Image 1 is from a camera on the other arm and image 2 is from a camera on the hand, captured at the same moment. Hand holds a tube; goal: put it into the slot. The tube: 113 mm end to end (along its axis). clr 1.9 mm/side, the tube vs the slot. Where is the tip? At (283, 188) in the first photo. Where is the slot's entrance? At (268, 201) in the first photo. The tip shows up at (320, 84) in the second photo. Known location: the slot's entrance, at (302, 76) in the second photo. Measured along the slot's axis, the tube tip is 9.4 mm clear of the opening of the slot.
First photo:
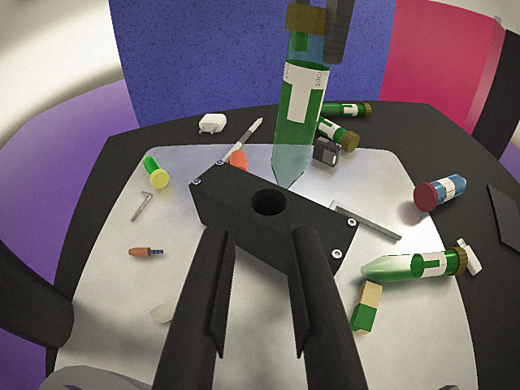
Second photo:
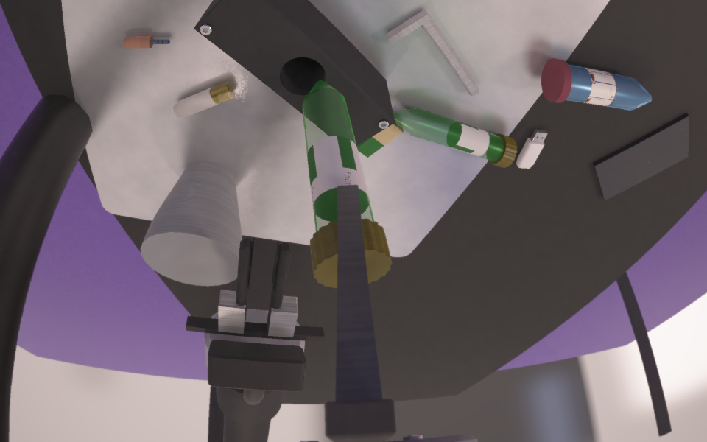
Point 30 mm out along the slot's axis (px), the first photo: (269, 168)
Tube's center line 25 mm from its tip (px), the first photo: (289, 159)
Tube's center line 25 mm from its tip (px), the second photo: (325, 111)
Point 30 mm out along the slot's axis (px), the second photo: (299, 108)
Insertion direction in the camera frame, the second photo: [-0.04, -0.81, 0.58]
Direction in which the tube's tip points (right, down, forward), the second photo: [-0.15, -0.81, 0.57]
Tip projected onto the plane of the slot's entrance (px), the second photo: (320, 75)
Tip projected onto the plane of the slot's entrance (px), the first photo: (282, 198)
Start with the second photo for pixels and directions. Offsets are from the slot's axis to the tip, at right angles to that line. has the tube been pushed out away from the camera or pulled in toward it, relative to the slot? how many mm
pulled in toward the camera, 1.6 mm
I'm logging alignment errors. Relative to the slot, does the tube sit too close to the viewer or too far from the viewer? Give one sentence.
It sits too close to the viewer.
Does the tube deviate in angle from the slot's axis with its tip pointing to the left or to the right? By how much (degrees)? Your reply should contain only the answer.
6° left
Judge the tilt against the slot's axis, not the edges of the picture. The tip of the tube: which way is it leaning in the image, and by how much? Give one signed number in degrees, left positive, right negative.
6°
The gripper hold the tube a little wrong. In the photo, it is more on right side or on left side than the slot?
Right side
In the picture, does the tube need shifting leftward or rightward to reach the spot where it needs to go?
It needs shifting leftward.
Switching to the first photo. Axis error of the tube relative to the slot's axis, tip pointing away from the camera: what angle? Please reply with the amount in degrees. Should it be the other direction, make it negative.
-2
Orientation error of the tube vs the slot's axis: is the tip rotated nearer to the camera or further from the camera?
Nearer
